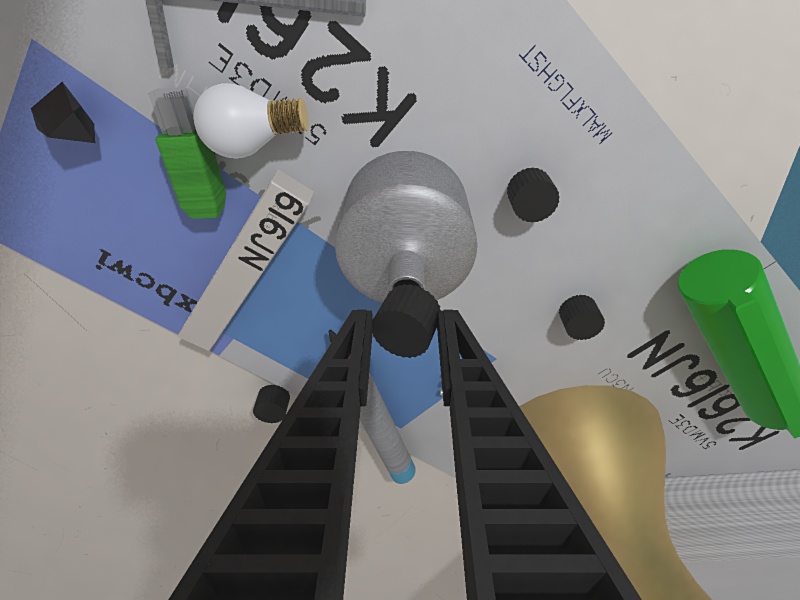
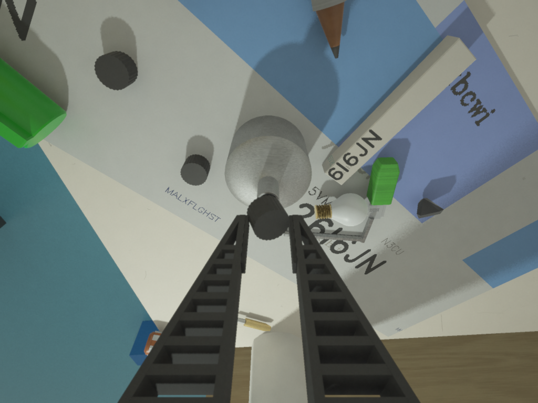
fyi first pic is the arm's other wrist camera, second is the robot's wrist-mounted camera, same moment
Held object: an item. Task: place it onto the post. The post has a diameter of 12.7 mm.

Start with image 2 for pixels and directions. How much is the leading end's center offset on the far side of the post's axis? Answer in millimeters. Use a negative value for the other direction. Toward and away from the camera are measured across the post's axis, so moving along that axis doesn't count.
-0.3
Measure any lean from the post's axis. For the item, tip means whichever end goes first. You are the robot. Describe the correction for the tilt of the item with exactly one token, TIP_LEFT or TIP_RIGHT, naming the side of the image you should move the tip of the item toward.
TIP_RIGHT
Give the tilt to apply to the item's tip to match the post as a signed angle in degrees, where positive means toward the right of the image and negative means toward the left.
+18.7°
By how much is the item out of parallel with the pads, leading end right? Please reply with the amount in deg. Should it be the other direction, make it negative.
-18.7
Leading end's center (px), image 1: x=413, y=308
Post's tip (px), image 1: x=406, y=291
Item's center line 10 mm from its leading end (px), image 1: x=403, y=328
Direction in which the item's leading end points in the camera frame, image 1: [0.32, -0.58, 0.75]
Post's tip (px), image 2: x=268, y=201
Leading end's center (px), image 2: x=263, y=210
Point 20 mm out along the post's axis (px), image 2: x=268, y=225
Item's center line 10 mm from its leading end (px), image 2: x=270, y=221
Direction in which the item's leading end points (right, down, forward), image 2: [-0.32, -0.54, 0.78]
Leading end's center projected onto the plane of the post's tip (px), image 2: x=264, y=200
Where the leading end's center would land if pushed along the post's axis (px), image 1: x=412, y=292
